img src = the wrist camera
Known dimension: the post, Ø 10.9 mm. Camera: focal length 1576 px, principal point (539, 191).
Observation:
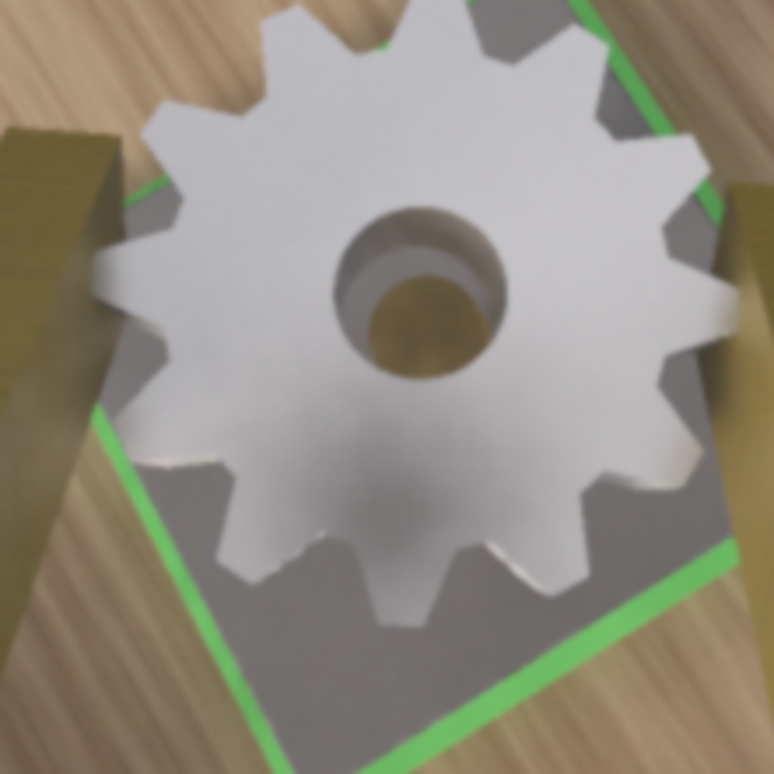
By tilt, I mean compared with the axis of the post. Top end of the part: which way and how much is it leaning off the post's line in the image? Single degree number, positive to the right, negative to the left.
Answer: 10°
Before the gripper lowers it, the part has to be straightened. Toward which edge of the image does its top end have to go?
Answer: Left
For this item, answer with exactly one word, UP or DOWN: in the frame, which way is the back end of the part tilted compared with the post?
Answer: DOWN
